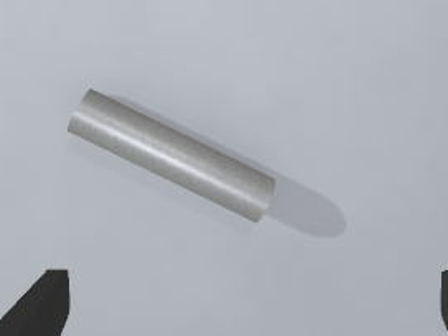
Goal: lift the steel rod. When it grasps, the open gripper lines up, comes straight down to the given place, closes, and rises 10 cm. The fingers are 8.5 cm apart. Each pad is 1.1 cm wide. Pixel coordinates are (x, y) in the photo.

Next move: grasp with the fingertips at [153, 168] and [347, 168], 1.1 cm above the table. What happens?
A finger hits the steel rod on the way in.
